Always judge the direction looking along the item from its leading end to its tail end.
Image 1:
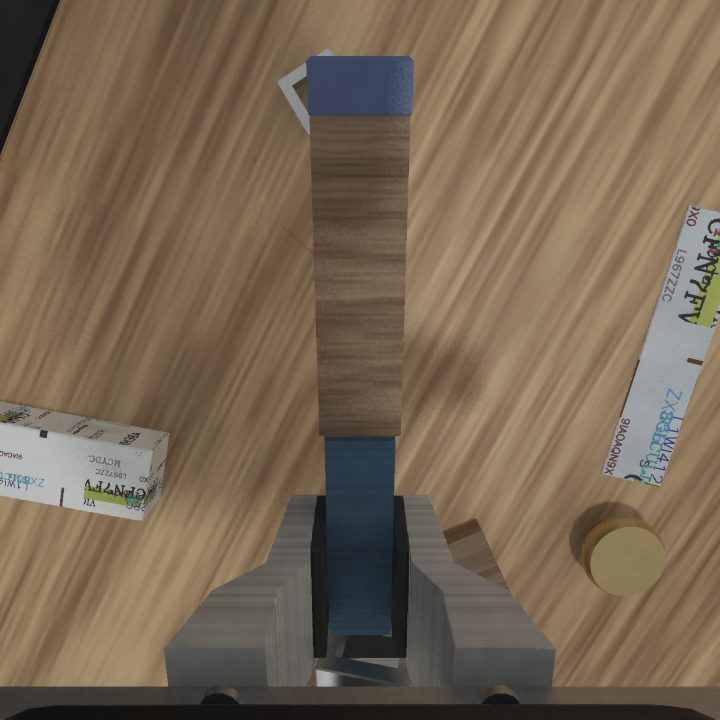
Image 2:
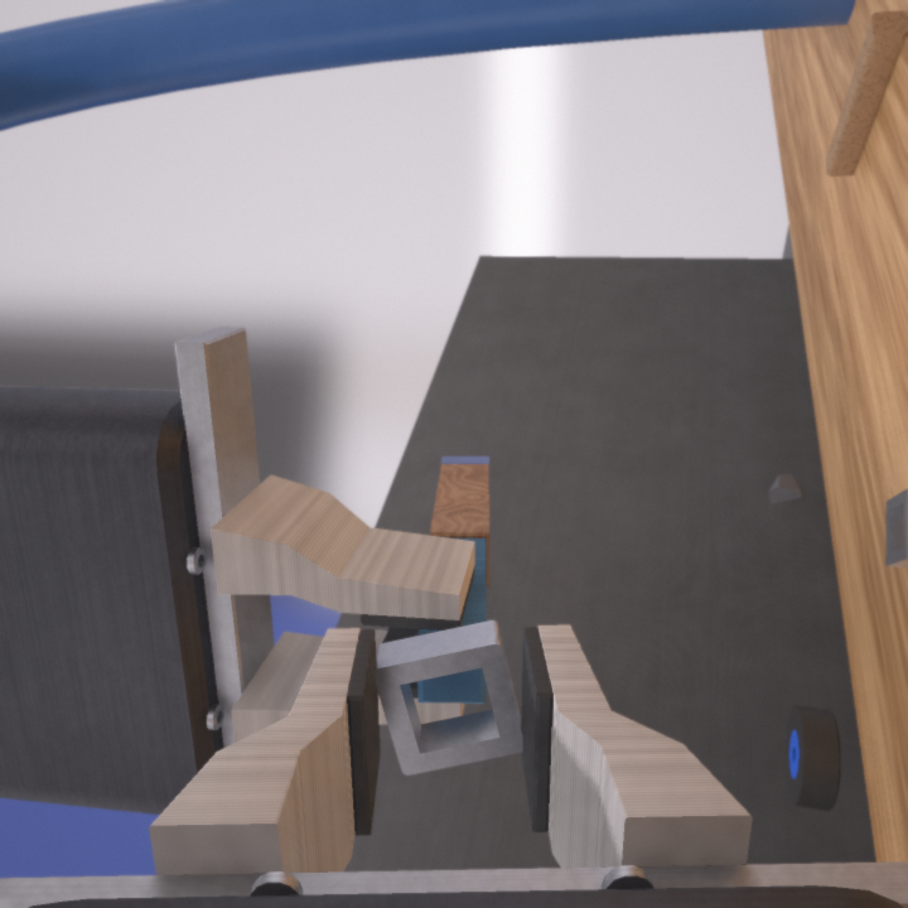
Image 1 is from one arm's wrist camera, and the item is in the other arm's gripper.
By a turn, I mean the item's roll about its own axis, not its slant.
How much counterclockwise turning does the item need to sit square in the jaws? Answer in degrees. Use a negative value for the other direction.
+12
